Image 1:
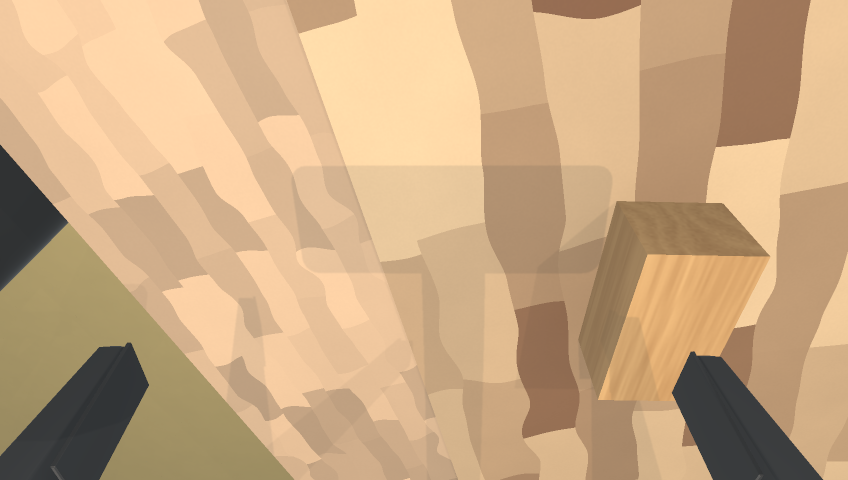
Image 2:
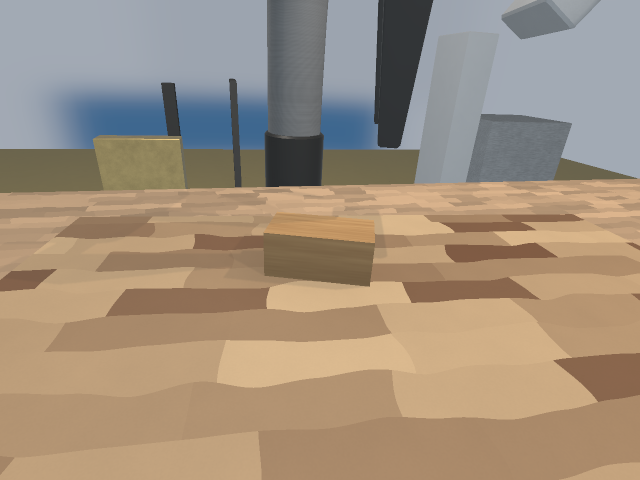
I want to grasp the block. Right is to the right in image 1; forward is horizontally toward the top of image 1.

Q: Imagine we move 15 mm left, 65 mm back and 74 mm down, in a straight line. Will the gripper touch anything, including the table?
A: Yes.
